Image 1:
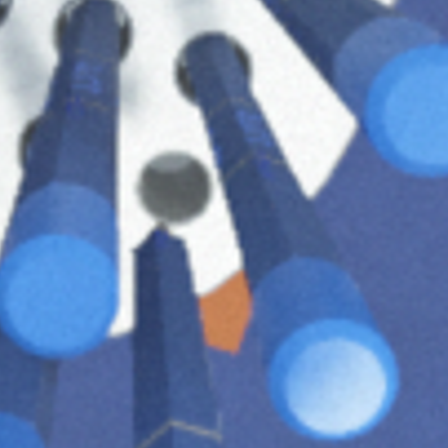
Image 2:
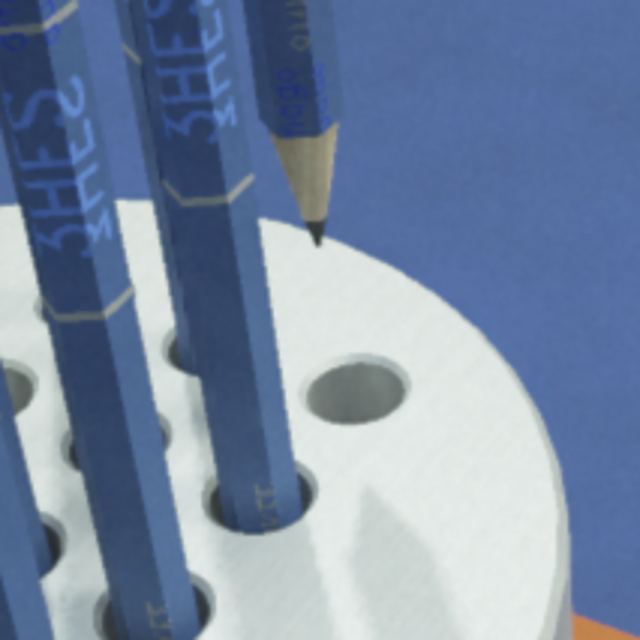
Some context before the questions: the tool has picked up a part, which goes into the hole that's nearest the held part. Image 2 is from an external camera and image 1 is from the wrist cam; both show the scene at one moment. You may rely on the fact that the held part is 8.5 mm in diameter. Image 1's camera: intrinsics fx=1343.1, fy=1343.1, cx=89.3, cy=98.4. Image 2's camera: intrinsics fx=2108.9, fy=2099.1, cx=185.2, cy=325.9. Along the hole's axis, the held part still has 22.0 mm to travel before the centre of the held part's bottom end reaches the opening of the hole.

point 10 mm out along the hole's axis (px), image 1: (177, 206)
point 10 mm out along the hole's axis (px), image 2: (346, 318)
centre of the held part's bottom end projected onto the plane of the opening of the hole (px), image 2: (338, 405)
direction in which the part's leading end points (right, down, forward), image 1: [0.02, -0.20, 0.98]
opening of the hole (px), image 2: (354, 388)
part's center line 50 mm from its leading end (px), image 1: (172, 364)
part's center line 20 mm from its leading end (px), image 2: (297, 82)
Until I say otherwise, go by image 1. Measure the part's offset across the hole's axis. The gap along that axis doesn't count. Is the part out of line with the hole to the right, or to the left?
left
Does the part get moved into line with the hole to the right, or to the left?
right
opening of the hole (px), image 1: (174, 188)
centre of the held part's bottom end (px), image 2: (318, 245)
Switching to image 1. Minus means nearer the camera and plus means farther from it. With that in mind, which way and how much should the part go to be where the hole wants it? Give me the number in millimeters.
+1.4 mm
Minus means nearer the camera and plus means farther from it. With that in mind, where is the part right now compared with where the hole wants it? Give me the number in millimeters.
-1.4 mm
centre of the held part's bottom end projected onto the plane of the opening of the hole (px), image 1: (154, 182)
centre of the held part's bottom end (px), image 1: (158, 223)
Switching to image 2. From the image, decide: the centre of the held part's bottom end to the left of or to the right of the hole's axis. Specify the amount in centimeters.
left, 0.20 cm
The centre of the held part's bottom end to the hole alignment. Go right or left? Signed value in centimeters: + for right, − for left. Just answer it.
+0.20
